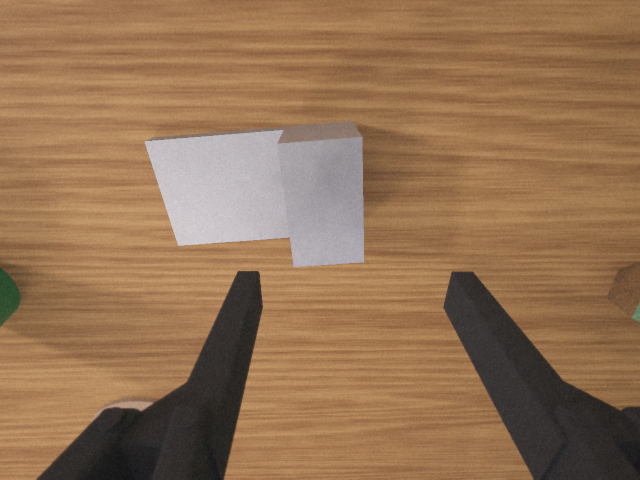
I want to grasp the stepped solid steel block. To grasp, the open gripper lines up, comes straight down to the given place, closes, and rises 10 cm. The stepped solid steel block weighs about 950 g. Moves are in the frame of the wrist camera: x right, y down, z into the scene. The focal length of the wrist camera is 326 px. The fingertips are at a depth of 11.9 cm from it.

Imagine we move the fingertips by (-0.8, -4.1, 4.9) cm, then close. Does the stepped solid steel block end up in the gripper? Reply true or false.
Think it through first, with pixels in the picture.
Open fingertips: (262, 195) and (393, 195)
Their height above the table: 1.5 cm
Way in: clear.
The fingers overlap it by 2.6 cm from their tips.
Width at the pads: 3.5 cm
Once gripped, the pads press on it head-on.
Weight: about 950 g
Center of mass: (291, 191), 1.7 cm horizontally from the middle of where it's gripped
The pads can hold that.
Answer: true

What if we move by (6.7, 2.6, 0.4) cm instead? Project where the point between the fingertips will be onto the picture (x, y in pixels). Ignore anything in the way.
(531, 356)

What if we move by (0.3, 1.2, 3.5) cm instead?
(352, 304)

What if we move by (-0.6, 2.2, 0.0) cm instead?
(337, 350)

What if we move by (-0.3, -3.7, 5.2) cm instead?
(339, 204)

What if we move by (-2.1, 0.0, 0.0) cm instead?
(297, 290)
